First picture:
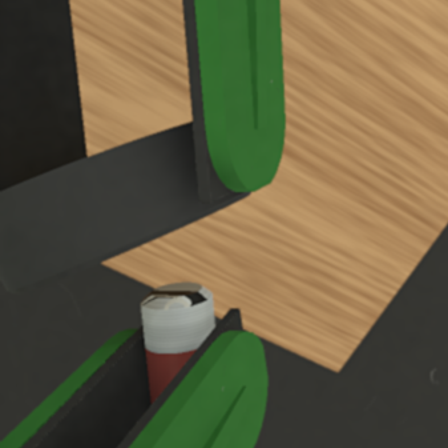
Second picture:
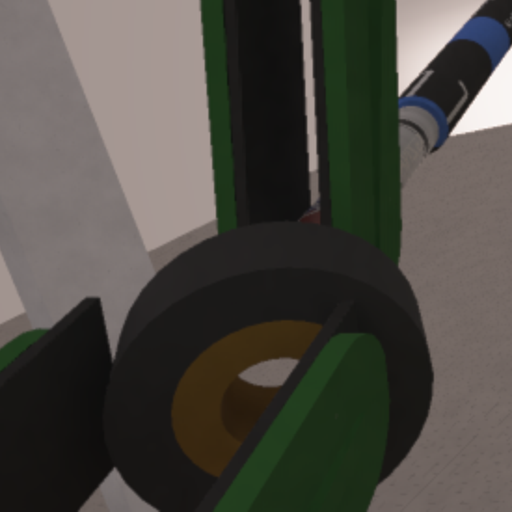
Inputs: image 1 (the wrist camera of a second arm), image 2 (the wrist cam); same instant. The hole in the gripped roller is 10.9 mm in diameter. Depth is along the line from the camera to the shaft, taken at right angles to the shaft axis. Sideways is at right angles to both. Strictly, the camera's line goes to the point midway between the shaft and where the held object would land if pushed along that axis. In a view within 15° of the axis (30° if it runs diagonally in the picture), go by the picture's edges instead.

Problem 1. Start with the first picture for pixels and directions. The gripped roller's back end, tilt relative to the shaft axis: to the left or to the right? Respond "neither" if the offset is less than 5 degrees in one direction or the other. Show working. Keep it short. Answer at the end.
Leading end at x=142, y=240
10 mm back along its center line: x=107, y=173
If it were straight, that would be at x=135, y=168
The difference has a component of 28.7 px to the left
At about 8.58 px/mm, that's 28.7 / 8.58 = 3.3 mm
Its back end leans asin(3.3 / 10) = 19° that way, so its leading end points to the right
Final answer: left

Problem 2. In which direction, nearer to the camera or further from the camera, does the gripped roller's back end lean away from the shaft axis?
further

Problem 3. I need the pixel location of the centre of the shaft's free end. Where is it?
x=176, y=289

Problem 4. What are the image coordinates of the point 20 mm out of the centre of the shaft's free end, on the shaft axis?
x=163, y=147

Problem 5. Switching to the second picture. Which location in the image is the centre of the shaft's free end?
x=268, y=311

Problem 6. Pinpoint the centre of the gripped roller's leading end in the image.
x=277, y=344

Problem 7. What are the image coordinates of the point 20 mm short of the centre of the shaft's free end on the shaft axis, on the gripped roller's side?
x=185, y=415

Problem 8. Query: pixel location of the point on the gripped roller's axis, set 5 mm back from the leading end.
x=277, y=368

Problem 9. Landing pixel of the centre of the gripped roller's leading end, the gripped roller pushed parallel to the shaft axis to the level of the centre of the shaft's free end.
x=301, y=311

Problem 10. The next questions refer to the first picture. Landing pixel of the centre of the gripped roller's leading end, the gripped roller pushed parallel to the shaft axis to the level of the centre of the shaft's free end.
x=147, y=289

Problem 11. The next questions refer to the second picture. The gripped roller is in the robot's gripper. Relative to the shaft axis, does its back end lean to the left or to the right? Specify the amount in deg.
18 degrees right

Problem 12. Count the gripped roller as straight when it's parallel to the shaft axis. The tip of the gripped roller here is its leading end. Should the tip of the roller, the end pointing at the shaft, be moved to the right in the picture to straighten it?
Yes
